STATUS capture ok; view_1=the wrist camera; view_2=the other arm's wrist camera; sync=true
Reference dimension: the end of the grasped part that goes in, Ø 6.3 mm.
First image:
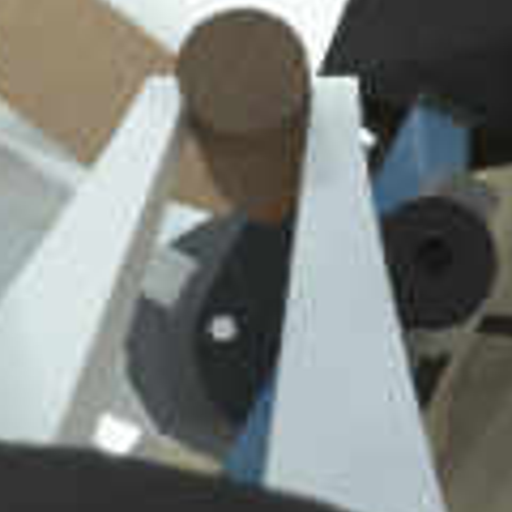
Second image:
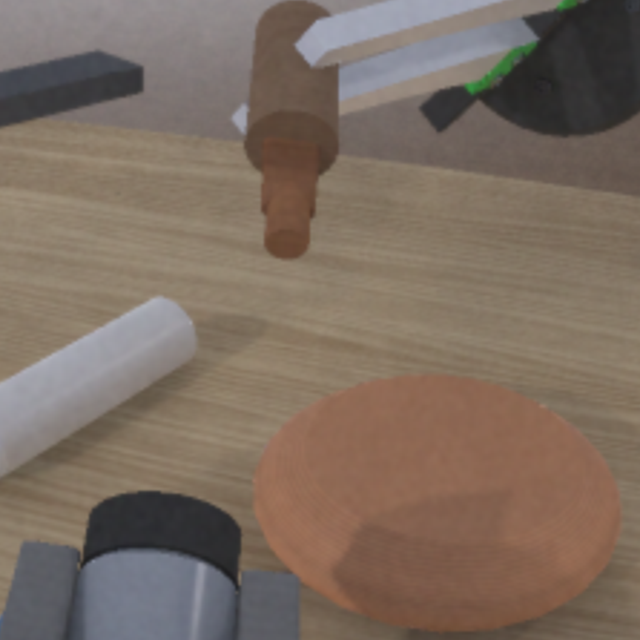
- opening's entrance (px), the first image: [433, 257]
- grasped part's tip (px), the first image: [271, 201]
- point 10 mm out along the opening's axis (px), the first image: [436, 241]
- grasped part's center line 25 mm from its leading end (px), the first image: [259, 144]
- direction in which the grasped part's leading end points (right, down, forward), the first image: [-0.01, 0.33, 0.95]
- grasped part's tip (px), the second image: [286, 244]
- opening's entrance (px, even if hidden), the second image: [164, 530]
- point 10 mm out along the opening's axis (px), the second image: [172, 467]
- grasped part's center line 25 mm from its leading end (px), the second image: [292, 128]
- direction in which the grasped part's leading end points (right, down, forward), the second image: [-0.08, 0.72, -0.68]
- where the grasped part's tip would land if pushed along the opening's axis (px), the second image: [273, 458]
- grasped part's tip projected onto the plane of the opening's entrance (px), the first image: [284, 263]
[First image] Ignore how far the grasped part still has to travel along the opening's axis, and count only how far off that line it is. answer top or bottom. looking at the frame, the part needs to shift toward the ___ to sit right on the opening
top
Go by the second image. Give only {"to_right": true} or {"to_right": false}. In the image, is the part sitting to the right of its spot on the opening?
{"to_right": true}
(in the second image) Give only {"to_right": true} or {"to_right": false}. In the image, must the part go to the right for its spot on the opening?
{"to_right": false}
